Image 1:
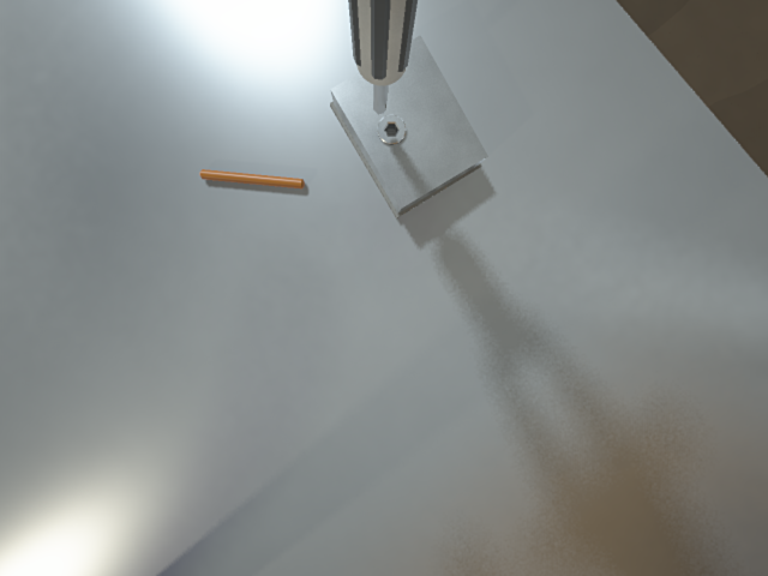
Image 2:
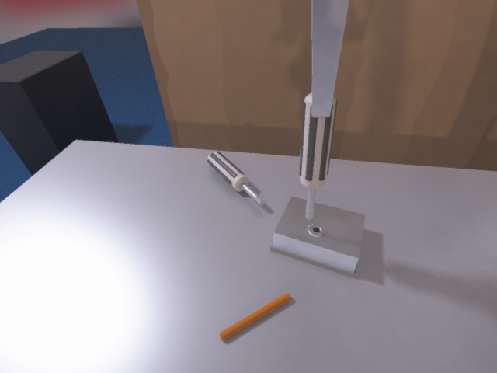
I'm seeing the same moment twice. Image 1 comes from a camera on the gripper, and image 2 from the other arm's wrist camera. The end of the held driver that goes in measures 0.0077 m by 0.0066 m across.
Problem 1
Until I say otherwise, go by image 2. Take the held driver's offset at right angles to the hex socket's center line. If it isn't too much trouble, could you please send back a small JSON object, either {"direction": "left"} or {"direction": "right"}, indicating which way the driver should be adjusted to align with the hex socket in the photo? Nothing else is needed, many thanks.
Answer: {"direction": "right"}
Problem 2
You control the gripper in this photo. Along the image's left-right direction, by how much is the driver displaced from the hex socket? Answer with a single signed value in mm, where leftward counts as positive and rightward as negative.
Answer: +9 mm
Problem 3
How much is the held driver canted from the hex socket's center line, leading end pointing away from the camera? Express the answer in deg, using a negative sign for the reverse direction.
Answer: -2
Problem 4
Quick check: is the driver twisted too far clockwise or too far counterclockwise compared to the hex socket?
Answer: counterclockwise
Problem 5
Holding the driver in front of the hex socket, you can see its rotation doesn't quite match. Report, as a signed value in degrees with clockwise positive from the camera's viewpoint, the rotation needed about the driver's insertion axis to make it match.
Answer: +14 degrees
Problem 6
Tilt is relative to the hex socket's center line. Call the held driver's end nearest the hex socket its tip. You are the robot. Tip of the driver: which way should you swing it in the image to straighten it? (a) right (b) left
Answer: b
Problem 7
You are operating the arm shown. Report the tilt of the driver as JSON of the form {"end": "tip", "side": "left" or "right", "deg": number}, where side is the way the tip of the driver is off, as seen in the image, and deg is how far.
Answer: {"end": "tip", "side": "right", "deg": 3}
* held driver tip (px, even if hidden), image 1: (379, 108)
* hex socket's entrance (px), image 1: (391, 129)
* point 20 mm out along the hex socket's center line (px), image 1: (393, 116)
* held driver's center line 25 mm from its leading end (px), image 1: (380, 84)
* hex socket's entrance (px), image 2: (316, 229)
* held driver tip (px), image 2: (309, 217)
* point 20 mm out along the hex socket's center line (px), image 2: (319, 215)
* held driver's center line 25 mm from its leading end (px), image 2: (311, 197)
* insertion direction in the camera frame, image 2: [0.01, 0.80, 0.60]
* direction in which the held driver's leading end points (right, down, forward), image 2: [0.05, 0.82, 0.57]
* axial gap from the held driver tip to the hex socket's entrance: 16 mm
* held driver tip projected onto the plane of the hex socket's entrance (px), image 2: (307, 229)
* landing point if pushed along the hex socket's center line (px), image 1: (379, 119)
